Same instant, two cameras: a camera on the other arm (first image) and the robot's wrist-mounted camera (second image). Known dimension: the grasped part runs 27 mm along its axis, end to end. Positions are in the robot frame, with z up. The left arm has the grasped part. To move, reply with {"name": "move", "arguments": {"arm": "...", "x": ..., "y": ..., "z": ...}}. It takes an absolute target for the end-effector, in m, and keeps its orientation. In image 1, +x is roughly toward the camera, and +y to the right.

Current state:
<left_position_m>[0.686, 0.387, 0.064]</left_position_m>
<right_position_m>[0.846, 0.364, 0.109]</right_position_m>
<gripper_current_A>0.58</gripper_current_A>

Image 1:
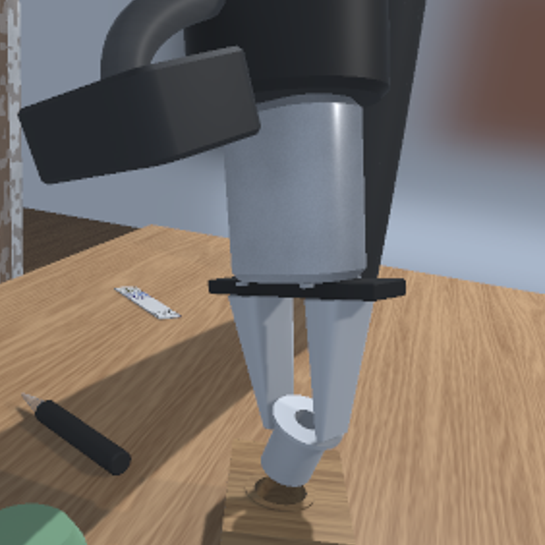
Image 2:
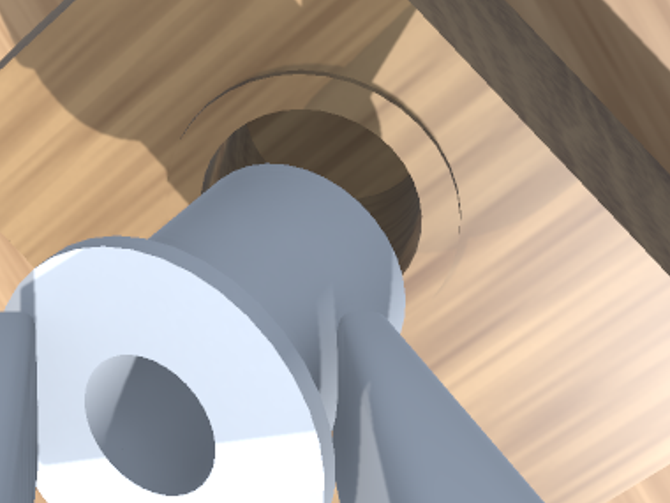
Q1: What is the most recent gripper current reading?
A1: 0.58 A

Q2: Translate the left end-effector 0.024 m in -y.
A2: {"name": "move", "arguments": {"arm": "left", "x": 0.686, "y": 0.363, "z": 0.064}}
